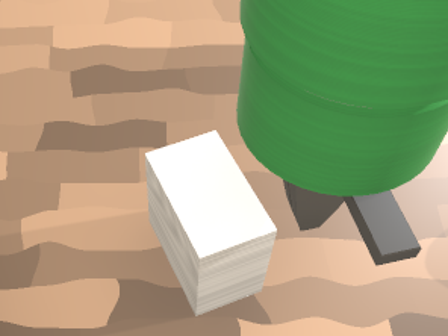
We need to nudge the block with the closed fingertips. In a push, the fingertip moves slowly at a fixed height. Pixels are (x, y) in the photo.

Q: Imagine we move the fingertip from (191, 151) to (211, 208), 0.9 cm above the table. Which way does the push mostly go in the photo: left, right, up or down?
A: down

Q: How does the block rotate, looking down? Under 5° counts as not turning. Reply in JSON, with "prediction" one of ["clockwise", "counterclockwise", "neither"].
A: {"prediction": "clockwise"}
